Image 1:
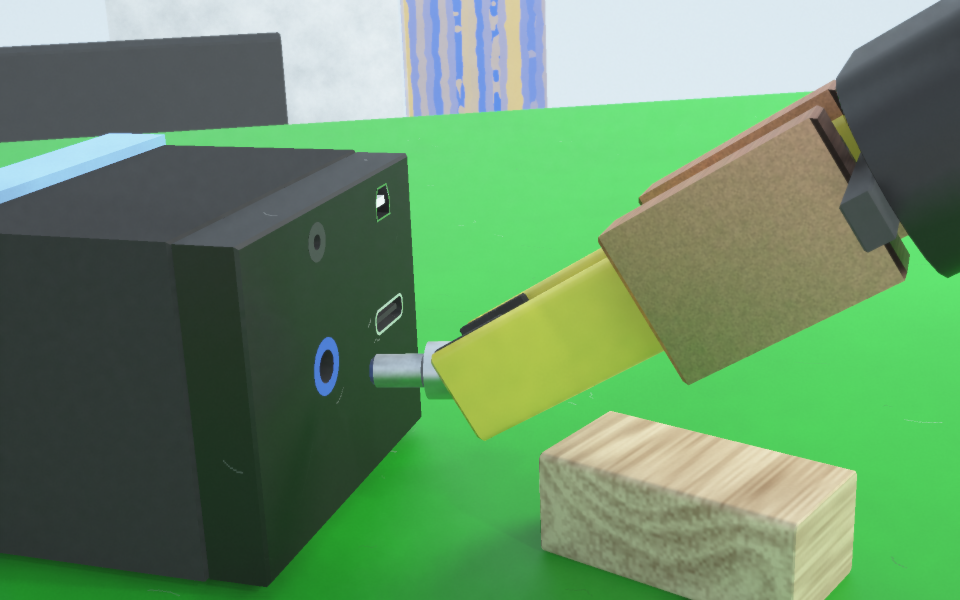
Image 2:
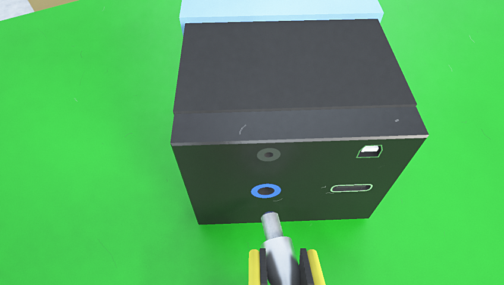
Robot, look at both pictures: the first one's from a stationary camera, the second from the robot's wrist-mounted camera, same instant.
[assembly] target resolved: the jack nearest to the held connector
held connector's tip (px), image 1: (372, 370)
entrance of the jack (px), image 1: (326, 366)
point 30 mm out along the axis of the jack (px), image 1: (443, 375)
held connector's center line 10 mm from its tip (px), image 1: (412, 370)
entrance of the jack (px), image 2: (266, 191)
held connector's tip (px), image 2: (268, 214)
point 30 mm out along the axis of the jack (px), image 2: (270, 253)
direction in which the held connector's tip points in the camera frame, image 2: [-0.19, -0.78, 0.60]
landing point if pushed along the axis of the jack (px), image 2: (267, 191)
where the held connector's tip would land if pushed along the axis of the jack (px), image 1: (327, 367)

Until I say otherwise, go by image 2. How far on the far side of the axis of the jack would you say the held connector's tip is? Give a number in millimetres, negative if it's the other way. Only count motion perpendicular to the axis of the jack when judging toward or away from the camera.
0

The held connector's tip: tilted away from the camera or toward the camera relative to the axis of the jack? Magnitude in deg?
away, 1°

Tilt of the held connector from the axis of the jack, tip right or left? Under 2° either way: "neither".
left

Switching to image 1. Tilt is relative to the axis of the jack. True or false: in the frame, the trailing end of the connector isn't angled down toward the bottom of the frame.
True

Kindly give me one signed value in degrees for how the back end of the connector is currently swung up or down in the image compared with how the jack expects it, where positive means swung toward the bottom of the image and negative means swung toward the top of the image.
-5°
